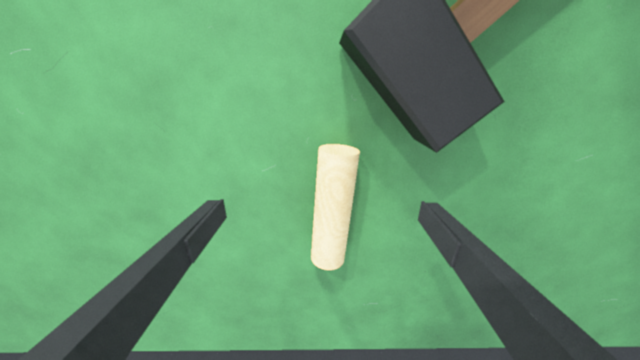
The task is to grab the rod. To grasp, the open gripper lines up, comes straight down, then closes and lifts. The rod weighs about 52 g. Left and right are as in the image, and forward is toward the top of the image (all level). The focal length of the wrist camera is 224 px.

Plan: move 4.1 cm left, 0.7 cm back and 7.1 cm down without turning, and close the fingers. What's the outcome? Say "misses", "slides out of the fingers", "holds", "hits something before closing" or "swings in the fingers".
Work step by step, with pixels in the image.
Open fingertips: [213, 172] and [336, 173]
Their height above the table: 1.0 cm
Way in: a finger hits the rod at [338, 177].
Answer: hits something before closing
